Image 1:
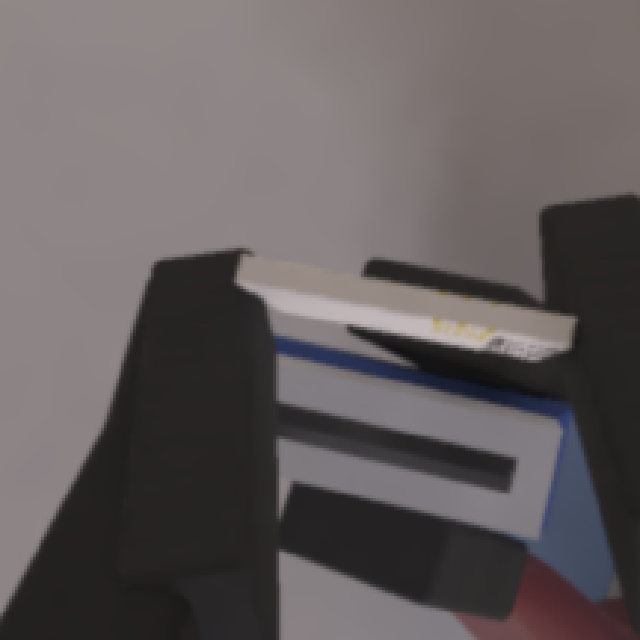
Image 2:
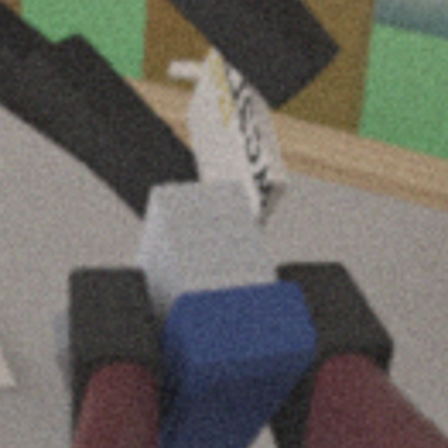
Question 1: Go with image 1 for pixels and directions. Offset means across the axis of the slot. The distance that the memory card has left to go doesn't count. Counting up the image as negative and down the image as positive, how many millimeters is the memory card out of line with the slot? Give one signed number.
-11.5 mm
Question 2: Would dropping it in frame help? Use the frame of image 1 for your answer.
Yes
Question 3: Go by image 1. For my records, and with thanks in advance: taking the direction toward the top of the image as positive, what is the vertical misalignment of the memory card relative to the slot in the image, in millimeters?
+11.5 mm
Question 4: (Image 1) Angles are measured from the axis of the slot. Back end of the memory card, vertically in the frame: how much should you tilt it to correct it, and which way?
4°, down
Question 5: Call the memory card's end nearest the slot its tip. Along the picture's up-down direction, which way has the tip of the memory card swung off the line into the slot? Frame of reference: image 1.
Downward
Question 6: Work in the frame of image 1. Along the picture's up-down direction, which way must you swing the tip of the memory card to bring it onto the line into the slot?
Upward
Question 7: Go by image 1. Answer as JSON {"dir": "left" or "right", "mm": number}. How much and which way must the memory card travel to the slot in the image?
{"dir": "left", "mm": 2.6}
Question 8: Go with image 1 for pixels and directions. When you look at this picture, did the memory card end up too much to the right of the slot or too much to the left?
right
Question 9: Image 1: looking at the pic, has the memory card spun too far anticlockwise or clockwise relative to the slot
anticlockwise
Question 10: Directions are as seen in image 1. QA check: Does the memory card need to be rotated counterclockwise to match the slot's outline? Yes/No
No
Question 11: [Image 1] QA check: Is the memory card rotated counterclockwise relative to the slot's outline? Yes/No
Yes
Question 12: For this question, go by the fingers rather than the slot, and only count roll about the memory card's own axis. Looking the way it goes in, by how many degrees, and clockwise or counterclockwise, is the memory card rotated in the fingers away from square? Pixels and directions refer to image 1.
It's rotated 19° clockwise away from square.
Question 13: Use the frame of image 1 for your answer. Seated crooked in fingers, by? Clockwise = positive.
+19°
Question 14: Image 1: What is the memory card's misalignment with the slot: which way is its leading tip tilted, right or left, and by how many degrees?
Left, 3 degrees
